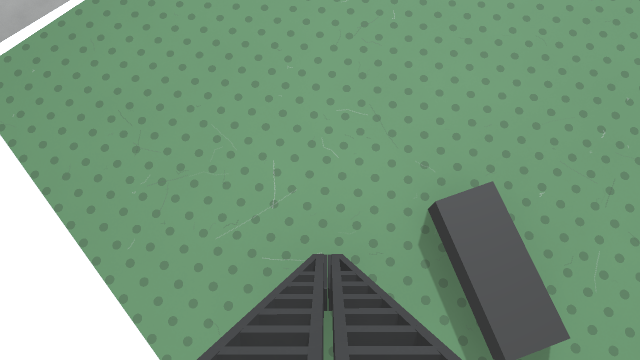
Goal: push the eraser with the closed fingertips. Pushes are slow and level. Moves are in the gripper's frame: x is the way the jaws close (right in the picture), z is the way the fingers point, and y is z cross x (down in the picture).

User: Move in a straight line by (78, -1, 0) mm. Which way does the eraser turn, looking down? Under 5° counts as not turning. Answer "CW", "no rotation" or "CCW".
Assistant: CW
